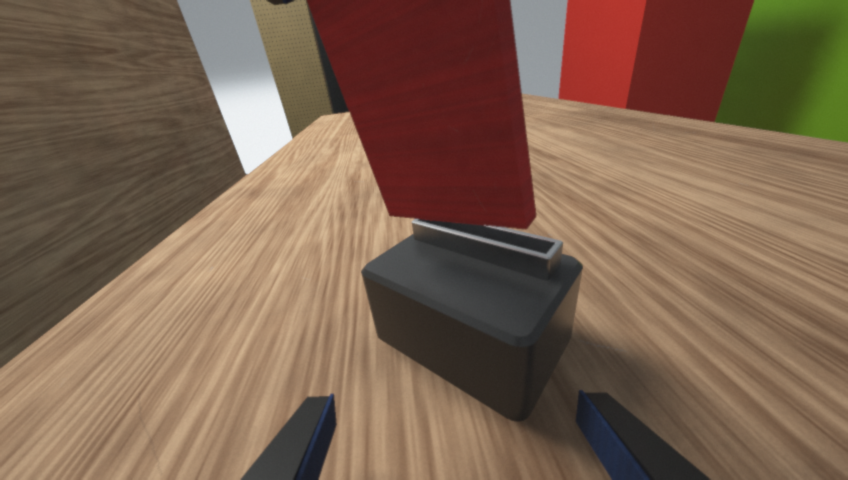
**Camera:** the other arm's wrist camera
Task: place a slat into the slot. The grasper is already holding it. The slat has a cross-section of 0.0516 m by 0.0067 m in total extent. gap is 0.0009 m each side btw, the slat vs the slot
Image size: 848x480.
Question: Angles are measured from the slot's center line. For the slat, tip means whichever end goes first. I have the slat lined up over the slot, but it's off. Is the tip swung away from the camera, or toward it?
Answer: Away from the camera.
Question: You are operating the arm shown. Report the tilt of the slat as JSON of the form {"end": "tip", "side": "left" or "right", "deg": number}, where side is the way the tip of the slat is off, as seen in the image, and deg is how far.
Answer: {"end": "tip", "side": "right", "deg": 10}
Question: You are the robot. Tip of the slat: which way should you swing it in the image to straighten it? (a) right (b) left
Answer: b
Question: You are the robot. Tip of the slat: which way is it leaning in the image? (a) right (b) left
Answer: a
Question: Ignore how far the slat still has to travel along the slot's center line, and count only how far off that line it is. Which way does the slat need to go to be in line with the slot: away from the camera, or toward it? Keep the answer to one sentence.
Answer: It needs to go away from the camera.
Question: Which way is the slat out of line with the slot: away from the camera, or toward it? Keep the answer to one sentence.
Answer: It is out of line toward the camera.
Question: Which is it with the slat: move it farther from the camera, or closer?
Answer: Move it farther from the camera, 14 mm.
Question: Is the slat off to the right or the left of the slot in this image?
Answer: The left
